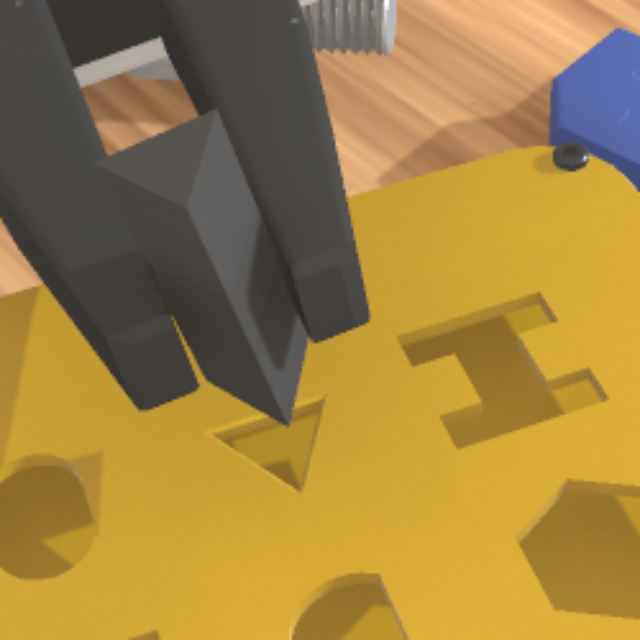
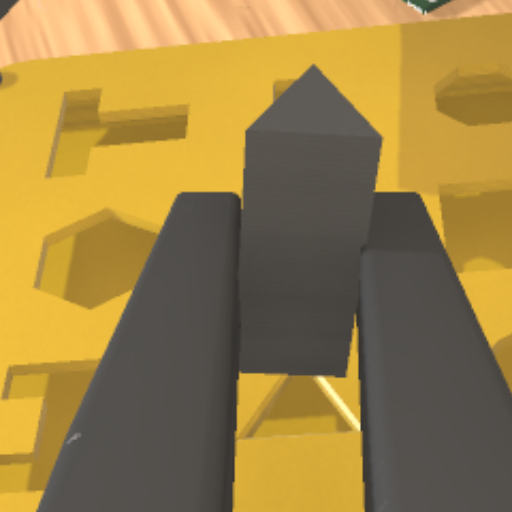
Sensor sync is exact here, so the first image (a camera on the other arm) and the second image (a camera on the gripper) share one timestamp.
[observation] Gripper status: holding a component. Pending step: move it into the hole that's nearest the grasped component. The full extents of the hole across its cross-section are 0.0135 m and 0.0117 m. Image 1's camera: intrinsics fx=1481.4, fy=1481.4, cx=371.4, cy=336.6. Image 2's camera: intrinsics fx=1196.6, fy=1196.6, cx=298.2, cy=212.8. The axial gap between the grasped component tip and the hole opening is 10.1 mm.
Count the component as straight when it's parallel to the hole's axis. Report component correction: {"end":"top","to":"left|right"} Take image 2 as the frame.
{"end":"top","to":"left"}
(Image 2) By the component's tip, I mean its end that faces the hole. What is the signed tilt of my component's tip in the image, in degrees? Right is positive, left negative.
-11°
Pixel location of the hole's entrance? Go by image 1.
[276, 438]
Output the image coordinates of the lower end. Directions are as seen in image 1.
[268, 380]
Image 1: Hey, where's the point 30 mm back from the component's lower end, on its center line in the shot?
[180, 192]
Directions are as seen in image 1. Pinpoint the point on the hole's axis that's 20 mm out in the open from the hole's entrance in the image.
[258, 317]
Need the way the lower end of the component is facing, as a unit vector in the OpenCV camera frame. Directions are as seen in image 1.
[0.22, 0.61, 0.76]
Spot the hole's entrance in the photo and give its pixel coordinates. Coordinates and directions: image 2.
[300, 405]
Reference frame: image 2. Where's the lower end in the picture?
[289, 349]
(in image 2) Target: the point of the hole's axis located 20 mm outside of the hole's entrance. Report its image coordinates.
[278, 291]
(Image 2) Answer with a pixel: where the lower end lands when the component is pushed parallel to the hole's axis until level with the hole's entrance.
[300, 404]
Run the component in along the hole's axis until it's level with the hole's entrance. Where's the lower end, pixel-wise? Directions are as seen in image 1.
[277, 439]
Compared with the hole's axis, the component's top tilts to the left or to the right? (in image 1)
Left
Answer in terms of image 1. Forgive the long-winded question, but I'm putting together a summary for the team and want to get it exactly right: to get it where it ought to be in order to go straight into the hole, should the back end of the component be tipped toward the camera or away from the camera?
Away
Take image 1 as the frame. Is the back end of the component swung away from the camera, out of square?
No
